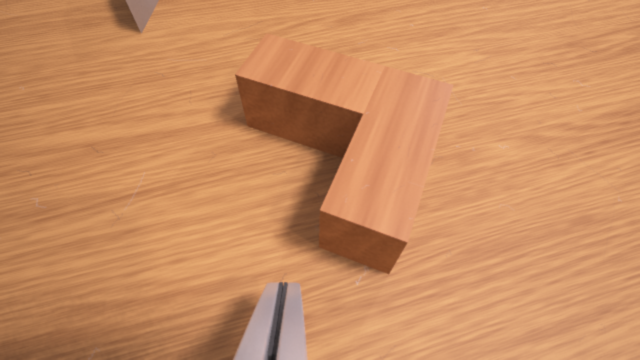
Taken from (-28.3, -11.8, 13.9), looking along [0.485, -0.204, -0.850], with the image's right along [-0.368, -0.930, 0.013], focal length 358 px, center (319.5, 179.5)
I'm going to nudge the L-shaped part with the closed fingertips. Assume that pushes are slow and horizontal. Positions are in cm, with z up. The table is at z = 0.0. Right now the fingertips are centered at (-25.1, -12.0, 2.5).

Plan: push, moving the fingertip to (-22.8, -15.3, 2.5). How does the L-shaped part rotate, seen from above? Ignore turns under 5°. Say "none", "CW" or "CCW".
CCW

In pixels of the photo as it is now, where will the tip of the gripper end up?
(349, 195)

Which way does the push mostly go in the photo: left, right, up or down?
up

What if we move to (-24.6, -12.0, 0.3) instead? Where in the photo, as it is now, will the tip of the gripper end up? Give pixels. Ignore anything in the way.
(283, 289)
